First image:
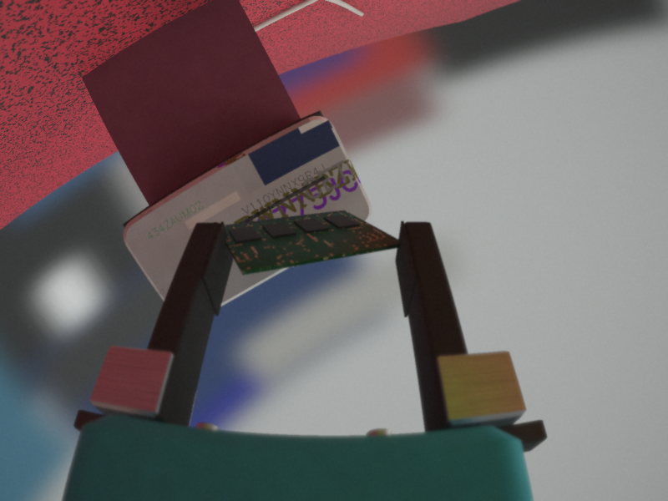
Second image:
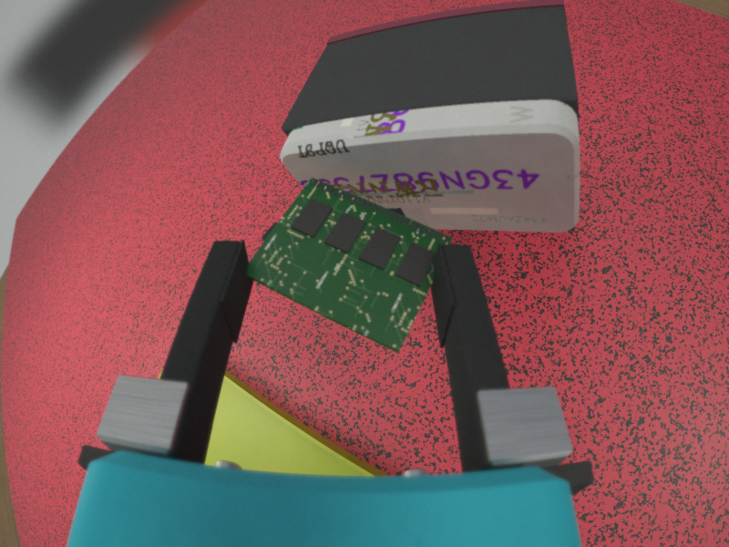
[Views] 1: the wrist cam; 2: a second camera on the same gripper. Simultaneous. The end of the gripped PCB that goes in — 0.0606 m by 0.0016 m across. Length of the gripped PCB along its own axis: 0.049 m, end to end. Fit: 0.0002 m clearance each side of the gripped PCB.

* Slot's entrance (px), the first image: (268, 208)
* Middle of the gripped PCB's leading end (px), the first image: (284, 218)
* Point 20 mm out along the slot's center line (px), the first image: (272, 216)
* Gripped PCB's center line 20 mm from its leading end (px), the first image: (300, 232)
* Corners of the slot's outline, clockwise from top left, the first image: (213, 237), (322, 176), (324, 179), (215, 241)
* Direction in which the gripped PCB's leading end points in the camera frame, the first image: [-0.44, -0.34, 0.83]
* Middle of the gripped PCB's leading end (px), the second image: (379, 206)
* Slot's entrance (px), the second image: (400, 193)
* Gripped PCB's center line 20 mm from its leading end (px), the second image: (355, 245)
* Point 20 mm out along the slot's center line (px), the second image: (388, 235)
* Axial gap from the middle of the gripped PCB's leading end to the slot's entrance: 10 mm
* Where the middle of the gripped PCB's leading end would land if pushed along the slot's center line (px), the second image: (386, 185)
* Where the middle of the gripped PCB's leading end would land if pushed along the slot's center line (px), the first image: (281, 214)
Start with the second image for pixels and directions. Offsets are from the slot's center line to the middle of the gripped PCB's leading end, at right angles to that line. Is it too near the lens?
Yes
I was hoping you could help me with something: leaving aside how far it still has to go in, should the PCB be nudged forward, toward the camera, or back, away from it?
back
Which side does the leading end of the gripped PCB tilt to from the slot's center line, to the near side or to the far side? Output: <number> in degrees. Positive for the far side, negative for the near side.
4
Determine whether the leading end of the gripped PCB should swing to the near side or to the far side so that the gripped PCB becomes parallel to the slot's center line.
Near side
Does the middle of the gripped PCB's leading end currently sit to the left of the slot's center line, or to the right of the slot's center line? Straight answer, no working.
Left
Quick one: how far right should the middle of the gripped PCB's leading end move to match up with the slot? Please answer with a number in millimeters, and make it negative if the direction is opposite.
6
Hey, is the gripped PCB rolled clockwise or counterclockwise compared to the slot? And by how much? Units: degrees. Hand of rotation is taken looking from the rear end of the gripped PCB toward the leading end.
26 degrees clockwise
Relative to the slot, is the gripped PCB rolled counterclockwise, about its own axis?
No
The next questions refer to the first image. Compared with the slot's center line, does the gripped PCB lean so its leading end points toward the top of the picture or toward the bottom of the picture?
Up
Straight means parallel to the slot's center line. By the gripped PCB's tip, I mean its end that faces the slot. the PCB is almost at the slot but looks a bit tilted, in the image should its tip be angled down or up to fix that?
its tip should be angled down.
